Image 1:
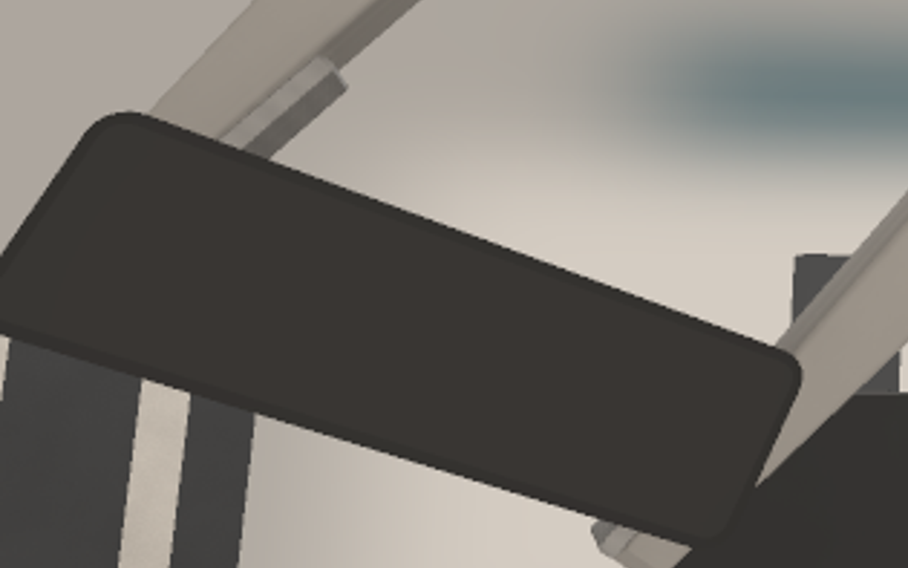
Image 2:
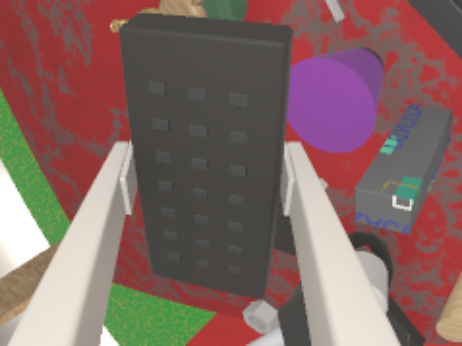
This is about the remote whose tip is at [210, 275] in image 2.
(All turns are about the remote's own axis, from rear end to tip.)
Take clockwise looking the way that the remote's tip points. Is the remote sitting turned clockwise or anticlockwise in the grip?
Clockwise
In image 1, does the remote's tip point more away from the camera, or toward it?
Toward
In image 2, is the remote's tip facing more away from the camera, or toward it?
Away
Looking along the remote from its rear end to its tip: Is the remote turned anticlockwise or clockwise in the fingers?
Clockwise
